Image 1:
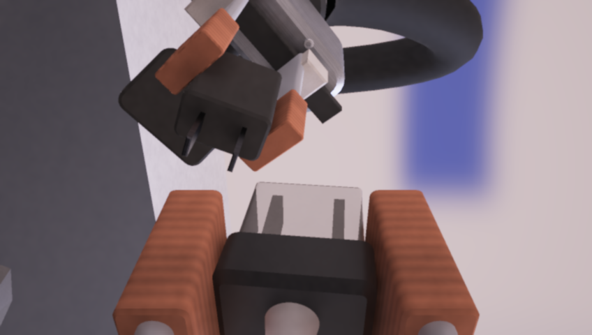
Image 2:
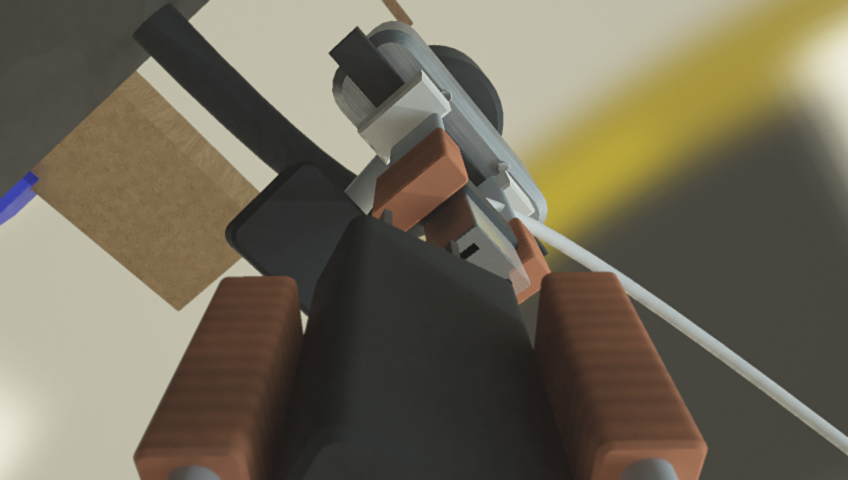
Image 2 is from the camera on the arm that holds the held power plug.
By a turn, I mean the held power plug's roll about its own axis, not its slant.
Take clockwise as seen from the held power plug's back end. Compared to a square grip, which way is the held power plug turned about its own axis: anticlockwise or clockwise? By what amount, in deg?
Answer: clockwise, 29 degrees

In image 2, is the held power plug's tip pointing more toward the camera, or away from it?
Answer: away

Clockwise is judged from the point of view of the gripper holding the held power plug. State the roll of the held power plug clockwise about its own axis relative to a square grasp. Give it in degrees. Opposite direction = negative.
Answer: +29
